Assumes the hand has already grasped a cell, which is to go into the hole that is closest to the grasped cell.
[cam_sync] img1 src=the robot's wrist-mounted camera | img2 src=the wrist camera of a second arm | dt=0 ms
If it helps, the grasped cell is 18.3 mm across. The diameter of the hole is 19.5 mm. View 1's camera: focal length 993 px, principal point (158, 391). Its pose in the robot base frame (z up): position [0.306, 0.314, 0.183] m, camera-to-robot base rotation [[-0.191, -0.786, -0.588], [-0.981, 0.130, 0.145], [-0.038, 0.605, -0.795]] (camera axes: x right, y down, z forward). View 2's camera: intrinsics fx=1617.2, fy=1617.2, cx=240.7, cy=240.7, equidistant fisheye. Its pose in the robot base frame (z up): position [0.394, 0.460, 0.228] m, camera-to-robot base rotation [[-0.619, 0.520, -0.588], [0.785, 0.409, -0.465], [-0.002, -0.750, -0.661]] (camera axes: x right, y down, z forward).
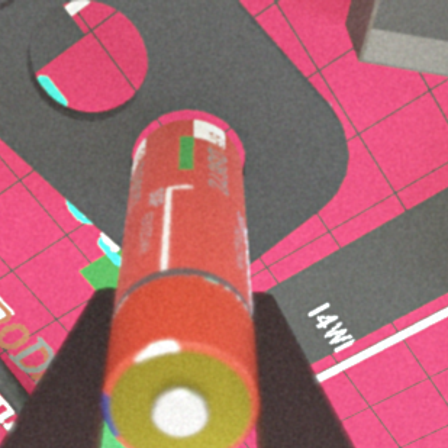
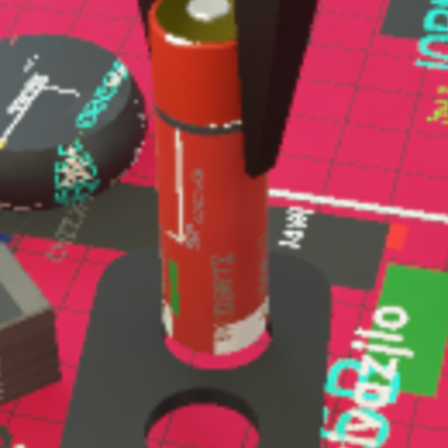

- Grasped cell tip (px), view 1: (187, 170)
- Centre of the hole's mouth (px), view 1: (188, 165)
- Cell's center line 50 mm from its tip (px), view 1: (182, 336)
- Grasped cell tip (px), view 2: (215, 319)
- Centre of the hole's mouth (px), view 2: (217, 330)
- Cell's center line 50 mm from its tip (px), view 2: (210, 91)
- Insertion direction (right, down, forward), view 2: [0.00, 0.75, 0.66]
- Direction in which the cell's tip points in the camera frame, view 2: [0.00, 0.75, 0.66]
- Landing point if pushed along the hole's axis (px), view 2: (215, 331)
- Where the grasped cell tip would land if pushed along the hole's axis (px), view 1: (187, 162)
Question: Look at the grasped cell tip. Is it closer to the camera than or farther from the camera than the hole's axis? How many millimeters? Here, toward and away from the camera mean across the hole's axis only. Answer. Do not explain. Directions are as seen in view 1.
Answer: Closer, 0.5 mm
